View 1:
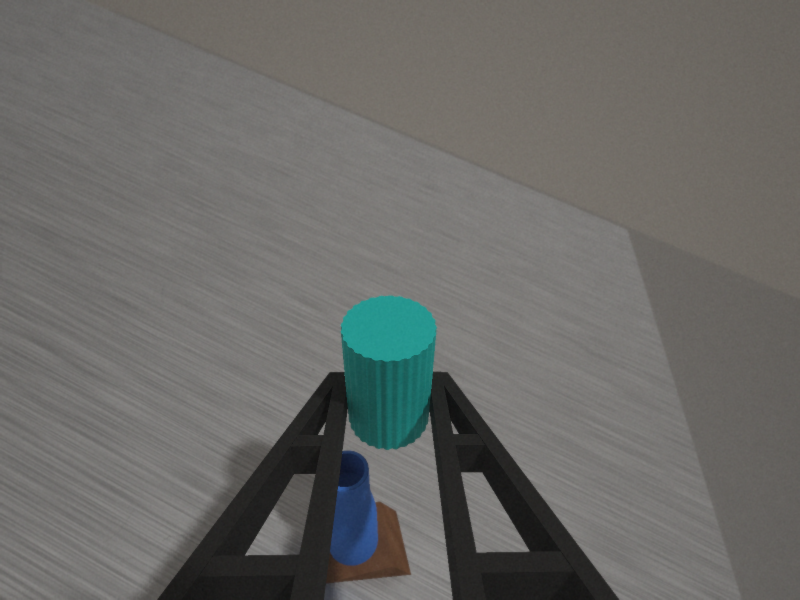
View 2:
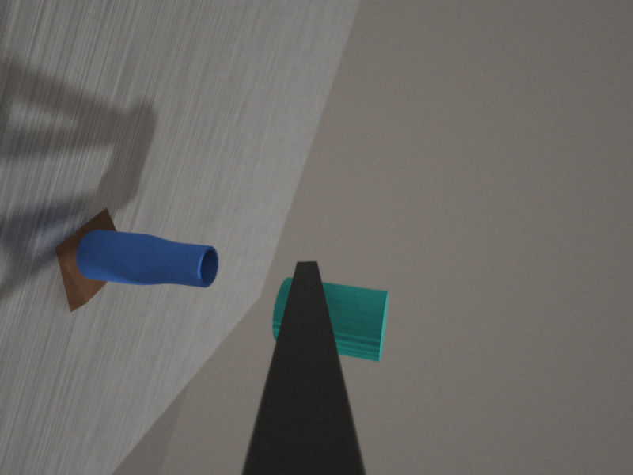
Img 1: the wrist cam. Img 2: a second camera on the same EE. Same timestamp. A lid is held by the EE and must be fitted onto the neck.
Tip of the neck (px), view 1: (345, 469)
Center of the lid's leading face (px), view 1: (388, 414)
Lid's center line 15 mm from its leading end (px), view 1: (388, 372)
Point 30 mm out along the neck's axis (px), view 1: (337, 393)
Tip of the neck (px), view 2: (209, 266)
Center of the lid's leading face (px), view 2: (284, 309)
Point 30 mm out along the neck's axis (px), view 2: (309, 277)
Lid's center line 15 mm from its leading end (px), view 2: (334, 317)
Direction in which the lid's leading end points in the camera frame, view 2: [-0.96, -0.11, 0.24]
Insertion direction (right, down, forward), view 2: [-0.98, -0.09, 0.20]
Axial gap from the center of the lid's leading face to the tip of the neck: 22 mm
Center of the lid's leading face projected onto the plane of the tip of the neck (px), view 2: (213, 300)
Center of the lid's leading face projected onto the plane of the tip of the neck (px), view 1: (389, 469)
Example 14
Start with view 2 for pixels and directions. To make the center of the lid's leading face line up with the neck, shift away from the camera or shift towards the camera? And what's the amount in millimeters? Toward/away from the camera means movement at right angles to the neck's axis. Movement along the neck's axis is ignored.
6 mm towards
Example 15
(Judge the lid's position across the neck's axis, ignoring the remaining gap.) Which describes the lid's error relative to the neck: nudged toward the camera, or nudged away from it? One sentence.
It's nudged away from the camera.
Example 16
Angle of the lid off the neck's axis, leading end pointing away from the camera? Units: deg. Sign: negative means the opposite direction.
2
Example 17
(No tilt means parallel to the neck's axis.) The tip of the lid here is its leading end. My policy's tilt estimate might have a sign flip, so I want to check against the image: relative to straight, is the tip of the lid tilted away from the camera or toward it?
The tip is tilted away from the camera.
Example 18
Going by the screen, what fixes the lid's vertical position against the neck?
Bring it higher
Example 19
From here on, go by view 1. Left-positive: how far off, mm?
-12 mm
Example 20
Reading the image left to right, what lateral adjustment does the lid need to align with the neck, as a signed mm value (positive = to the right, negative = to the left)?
-12 mm
